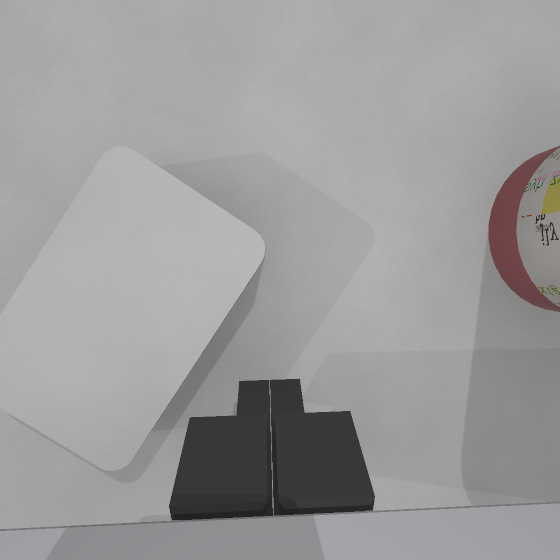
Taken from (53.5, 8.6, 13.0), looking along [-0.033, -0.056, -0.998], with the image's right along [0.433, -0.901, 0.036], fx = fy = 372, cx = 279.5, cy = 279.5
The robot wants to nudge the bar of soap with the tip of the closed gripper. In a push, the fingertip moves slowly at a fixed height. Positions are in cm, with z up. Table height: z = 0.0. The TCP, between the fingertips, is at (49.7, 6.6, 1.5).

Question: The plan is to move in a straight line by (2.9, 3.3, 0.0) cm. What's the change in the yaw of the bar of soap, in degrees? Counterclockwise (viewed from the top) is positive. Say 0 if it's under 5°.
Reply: 26
